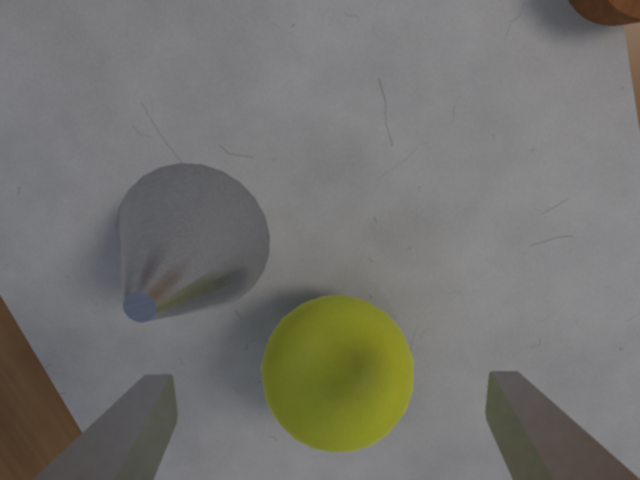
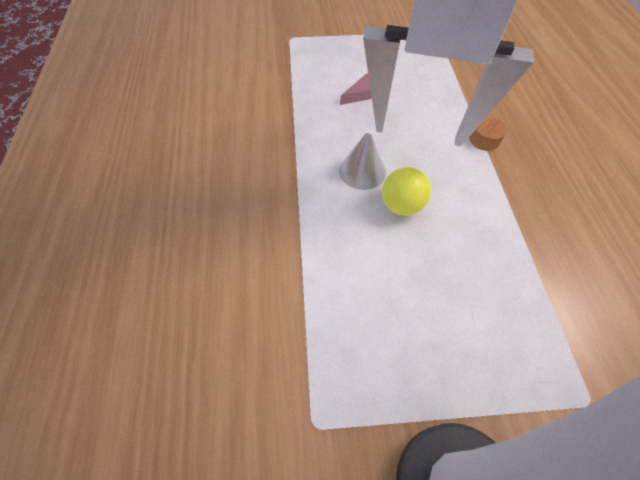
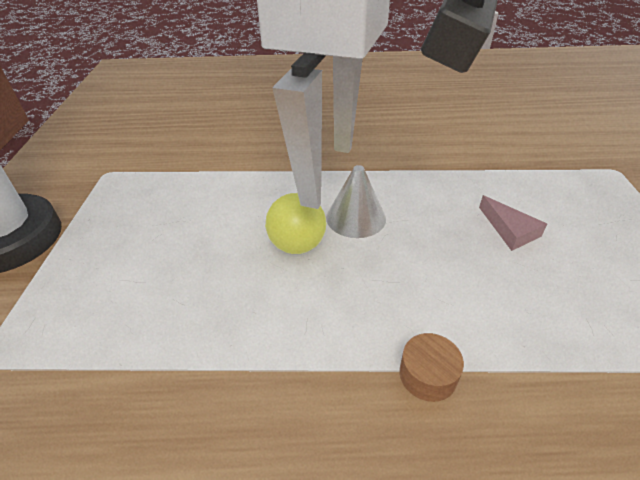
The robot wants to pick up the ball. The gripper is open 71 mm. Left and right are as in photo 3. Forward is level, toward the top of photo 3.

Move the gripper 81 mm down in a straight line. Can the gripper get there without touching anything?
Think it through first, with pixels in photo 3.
Path of the gripper's tip: (328, 175) to (328, 252)
Height above the table: 79 mm to -2 mm
After 38 mm, a finger hits the steel cone at (349, 186).
Answer: No
